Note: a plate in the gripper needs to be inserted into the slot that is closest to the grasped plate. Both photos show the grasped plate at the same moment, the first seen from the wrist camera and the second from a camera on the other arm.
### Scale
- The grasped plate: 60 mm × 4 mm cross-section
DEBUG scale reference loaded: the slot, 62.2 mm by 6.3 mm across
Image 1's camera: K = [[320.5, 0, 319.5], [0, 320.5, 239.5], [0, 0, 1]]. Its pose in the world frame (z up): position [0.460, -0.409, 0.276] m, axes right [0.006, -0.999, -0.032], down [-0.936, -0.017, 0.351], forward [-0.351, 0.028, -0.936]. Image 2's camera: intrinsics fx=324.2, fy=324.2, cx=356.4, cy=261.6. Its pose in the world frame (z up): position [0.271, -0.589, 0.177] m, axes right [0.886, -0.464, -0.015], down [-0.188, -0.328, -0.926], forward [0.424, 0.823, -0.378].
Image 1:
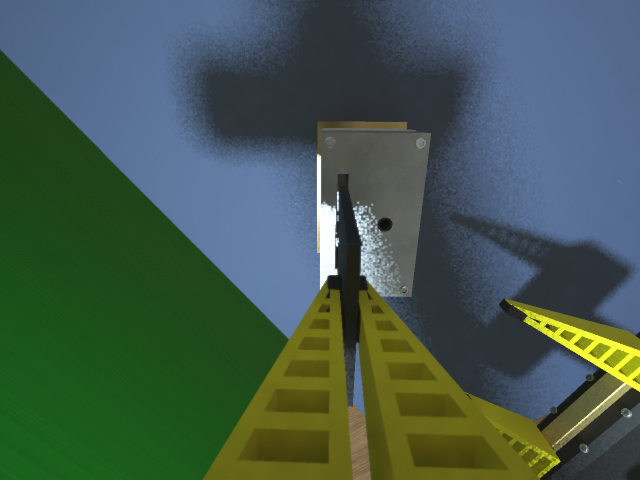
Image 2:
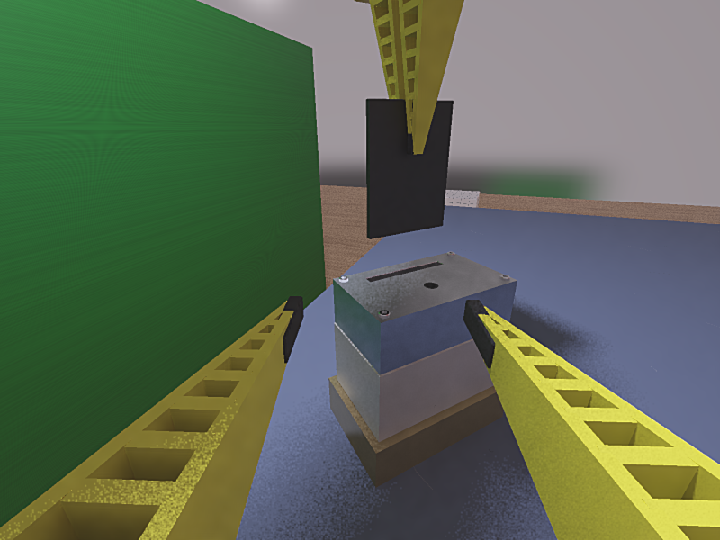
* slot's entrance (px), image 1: (341, 223)
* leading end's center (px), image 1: (341, 241)
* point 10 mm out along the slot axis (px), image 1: (341, 229)
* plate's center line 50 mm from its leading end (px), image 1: (346, 286)
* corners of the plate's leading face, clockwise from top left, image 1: (339, 186), (347, 186), (343, 289), (336, 289)
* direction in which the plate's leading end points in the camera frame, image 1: [0.03, -0.35, 0.93]
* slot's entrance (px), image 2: (406, 270)
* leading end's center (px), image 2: (406, 231)
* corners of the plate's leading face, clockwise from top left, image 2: (366, 237), (439, 224), (442, 226), (369, 239)
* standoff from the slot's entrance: 28.9 mm
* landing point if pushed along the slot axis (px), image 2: (405, 270)
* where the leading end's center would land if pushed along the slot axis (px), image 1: (340, 224)

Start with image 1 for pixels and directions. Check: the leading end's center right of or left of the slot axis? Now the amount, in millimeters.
left, 0.7 mm
